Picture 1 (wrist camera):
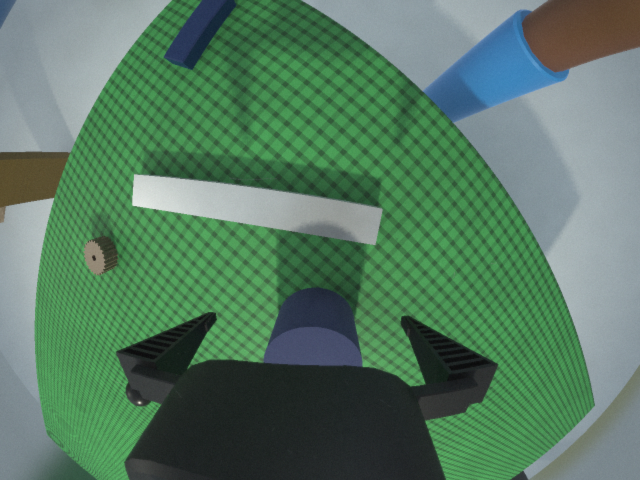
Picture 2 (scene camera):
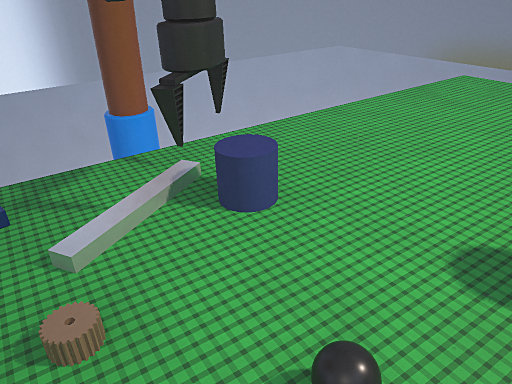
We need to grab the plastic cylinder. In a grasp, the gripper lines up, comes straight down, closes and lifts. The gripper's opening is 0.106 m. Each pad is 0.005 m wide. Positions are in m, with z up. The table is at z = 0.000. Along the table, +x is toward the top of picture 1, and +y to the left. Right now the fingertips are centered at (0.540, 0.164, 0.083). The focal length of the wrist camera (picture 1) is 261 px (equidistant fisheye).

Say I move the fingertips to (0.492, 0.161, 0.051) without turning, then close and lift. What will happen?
It's held firmly, and lifts cleanly.

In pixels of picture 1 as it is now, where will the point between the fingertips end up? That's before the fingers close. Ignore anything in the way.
(314, 353)
